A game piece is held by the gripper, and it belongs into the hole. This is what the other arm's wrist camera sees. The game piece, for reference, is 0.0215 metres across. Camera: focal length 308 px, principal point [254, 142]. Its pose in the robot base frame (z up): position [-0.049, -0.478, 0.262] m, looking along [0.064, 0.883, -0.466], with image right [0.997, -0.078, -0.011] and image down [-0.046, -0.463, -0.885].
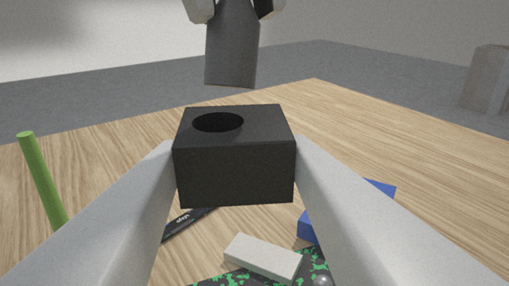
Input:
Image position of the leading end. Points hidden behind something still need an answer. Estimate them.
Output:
[229, 87]
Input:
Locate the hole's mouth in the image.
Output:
[218, 121]
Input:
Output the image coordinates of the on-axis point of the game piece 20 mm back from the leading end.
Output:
[232, 36]
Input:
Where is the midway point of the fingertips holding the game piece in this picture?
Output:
[238, 17]
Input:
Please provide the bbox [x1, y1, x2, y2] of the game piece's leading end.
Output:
[204, 84, 253, 89]
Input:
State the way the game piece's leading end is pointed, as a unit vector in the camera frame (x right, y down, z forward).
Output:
[-0.09, 0.99, 0.14]
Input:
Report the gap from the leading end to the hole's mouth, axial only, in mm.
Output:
13.9
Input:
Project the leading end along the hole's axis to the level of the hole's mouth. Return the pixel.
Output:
[230, 118]
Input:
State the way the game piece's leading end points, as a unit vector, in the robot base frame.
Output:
[-0.12, -0.32, -0.94]
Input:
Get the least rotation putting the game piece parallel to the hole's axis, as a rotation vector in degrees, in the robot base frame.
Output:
[19, -7, 0]
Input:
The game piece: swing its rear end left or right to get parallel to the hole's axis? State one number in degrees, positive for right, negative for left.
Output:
-8
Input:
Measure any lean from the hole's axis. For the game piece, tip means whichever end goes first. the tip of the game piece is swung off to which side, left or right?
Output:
left
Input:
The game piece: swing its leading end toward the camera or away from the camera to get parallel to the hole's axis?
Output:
away
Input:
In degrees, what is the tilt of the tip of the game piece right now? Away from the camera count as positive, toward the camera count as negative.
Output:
-18°
